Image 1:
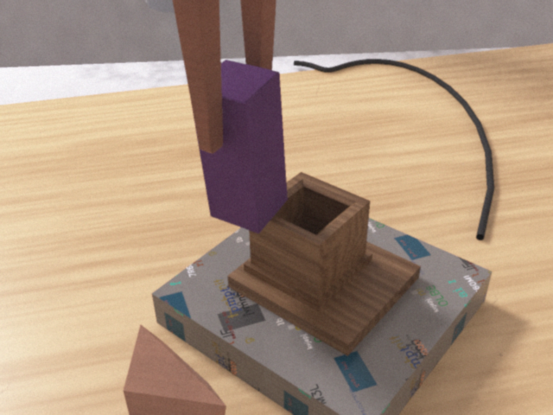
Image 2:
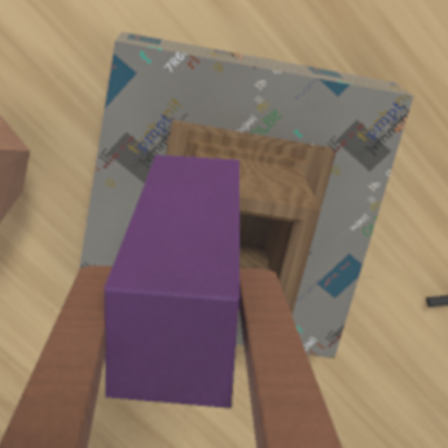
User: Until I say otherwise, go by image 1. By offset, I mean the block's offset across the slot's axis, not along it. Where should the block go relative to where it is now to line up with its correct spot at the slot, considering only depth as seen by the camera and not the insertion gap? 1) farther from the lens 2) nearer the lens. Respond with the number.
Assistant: 1
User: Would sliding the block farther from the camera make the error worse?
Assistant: No
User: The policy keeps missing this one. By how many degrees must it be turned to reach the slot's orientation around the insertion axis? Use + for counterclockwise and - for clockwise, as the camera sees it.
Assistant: -9°
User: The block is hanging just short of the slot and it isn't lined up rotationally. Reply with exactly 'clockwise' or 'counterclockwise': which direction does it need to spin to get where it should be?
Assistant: clockwise
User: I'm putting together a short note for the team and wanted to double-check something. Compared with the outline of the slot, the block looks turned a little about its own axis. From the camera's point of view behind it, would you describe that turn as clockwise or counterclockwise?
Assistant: Counterclockwise
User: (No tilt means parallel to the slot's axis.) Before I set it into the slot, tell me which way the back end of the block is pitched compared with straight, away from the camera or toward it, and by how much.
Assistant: Toward the camera by 5°
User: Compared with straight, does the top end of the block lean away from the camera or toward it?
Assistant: toward
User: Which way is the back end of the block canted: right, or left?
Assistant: It's canted left.
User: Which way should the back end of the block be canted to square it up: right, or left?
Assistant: It should be canted right.
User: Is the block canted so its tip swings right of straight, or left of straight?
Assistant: Right
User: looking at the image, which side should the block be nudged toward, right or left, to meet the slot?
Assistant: right
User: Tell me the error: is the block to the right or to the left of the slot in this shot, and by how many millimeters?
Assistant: To the left, 22.2 millimeters
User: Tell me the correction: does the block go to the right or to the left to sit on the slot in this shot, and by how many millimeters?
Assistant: To the right, 22.2 millimeters
